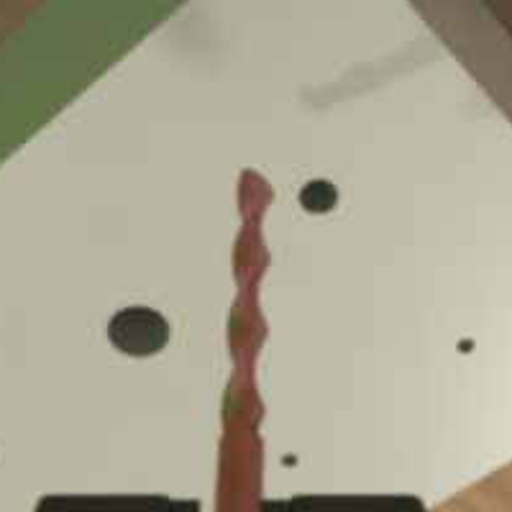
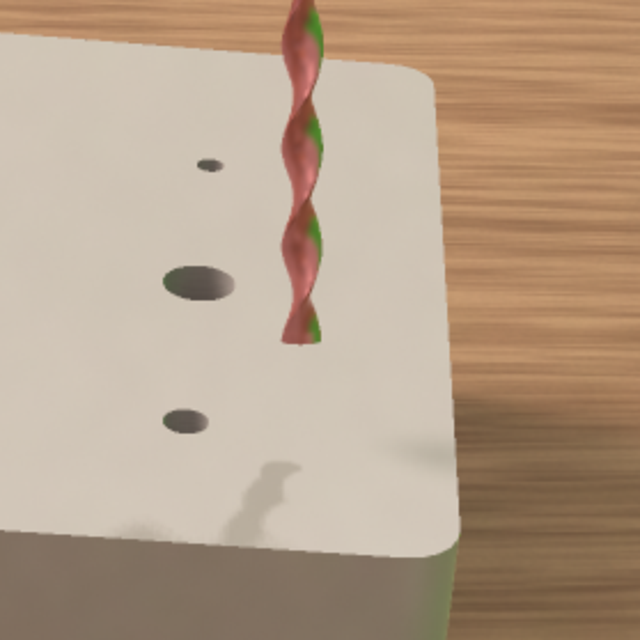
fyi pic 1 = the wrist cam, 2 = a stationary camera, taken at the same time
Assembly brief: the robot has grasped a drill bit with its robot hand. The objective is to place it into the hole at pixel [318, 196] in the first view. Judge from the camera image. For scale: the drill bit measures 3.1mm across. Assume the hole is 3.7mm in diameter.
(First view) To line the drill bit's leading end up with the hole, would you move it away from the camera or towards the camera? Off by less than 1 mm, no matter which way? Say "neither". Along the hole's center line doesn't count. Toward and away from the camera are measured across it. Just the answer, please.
Away

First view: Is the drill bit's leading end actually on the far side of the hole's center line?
No

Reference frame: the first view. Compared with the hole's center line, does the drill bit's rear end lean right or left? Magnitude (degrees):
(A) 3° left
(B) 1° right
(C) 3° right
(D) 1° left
A

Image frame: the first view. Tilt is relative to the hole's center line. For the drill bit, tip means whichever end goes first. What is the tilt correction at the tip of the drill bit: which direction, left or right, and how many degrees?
Left, 3°

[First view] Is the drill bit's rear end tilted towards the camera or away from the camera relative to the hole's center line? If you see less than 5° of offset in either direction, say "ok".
Away

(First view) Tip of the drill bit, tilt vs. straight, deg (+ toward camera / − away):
8°

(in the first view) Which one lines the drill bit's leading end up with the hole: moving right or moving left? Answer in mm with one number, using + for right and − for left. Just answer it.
5
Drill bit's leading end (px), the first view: [256, 180]
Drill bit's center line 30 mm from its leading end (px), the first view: [240, 463]
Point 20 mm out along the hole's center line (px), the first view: [332, 329]
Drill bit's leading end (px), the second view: [301, 341]
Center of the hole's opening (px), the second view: [185, 421]
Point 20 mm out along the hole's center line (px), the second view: [198, 192]
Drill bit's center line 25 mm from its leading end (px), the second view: [302, 23]
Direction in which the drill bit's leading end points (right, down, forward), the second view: [-0.02, 0.89, 0.45]
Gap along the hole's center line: 8 mm
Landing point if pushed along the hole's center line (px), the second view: [294, 428]
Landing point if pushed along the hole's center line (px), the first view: [255, 134]

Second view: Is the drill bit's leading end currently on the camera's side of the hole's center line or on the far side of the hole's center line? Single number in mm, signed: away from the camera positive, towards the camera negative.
0

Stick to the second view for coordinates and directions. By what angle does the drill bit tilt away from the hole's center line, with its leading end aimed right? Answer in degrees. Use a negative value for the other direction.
4

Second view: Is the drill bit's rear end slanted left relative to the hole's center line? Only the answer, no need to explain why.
Yes
